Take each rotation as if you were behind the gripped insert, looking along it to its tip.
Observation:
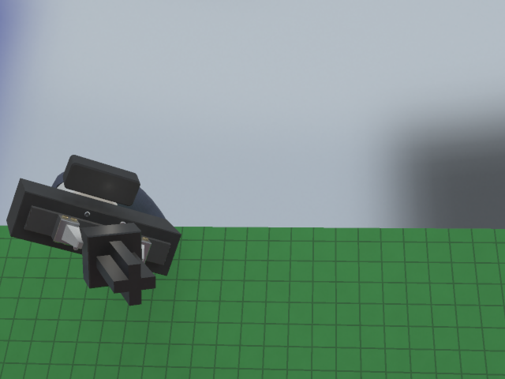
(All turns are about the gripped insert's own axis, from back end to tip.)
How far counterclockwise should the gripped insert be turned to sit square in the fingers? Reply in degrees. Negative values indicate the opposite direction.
+21

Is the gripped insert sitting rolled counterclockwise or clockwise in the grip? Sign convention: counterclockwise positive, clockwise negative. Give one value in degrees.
-21
